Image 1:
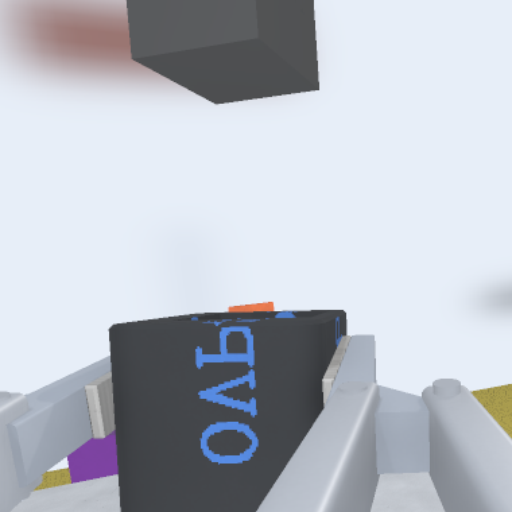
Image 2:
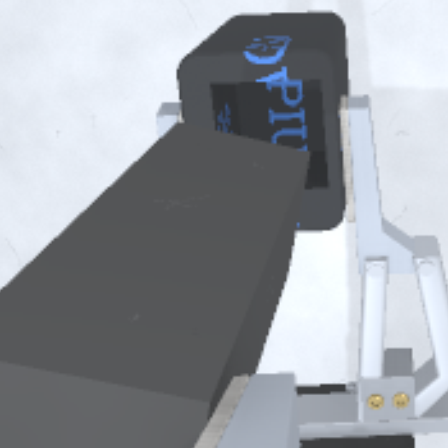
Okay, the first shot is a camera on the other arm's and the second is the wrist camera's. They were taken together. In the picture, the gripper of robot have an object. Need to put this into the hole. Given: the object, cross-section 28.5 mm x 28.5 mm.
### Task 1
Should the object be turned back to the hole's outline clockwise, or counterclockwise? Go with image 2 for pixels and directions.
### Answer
counterclockwise
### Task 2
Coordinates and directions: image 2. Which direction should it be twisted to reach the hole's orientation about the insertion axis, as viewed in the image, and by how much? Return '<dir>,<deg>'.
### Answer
counterclockwise,15
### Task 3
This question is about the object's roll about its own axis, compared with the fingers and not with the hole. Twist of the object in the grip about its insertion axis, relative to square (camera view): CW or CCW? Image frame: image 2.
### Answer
CW
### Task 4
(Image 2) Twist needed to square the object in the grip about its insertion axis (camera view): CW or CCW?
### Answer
CCW
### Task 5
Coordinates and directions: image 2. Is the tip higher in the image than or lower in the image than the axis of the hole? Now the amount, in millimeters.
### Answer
lower, 2.1 mm
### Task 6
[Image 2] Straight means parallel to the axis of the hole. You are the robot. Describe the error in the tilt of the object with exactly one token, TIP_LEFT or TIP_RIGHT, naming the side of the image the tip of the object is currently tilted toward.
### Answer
TIP_RIGHT
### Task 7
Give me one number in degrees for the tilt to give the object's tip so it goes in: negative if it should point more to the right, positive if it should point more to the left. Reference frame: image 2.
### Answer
+2°
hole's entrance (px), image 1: (260,315)
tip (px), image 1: (234,75)
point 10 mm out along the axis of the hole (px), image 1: (258,272)
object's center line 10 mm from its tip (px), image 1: (230,29)
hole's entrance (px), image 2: (270,137)
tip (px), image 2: (234,200)
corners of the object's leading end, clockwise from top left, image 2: (177,121), (310,151), (288,274), (161,247)
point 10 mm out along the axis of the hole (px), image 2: (267,145)
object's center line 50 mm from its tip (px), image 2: (188,279)
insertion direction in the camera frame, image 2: [-0.04, -0.43, 0.90]
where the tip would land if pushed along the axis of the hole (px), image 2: (260,145)
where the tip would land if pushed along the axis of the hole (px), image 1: (245,315)
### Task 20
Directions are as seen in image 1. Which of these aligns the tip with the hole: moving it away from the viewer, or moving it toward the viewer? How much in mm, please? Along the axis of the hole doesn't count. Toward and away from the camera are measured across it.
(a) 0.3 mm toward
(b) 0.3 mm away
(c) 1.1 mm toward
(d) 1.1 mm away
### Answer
d
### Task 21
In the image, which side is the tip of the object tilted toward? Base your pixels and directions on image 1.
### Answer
Right
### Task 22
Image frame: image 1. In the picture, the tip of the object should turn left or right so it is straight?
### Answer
left
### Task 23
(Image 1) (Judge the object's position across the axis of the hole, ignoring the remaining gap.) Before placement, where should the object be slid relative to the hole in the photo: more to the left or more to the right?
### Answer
It should be slid more to the right.
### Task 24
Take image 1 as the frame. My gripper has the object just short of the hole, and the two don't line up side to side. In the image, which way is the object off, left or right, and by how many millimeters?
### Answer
Left, 3.4 mm
